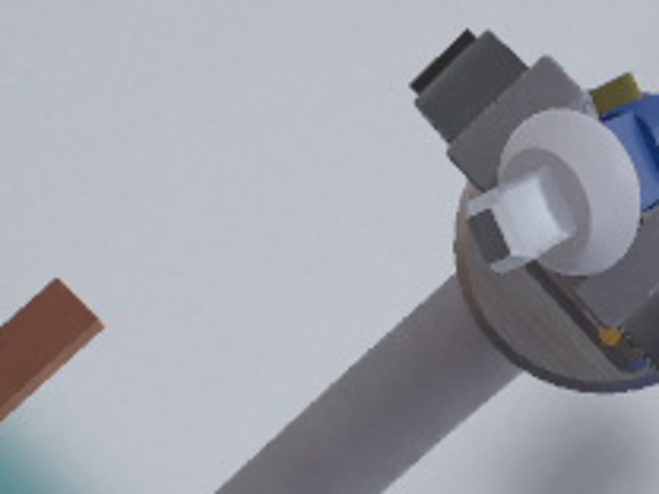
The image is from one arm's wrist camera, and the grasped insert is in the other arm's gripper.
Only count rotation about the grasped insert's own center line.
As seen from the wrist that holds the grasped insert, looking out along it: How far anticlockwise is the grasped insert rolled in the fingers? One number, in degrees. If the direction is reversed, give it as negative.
19.6
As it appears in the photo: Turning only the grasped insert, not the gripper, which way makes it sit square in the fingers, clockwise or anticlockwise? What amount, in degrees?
anticlockwise, 19.6 degrees
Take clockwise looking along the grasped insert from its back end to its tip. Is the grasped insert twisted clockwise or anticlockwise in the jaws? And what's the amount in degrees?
anticlockwise, 19.6 degrees
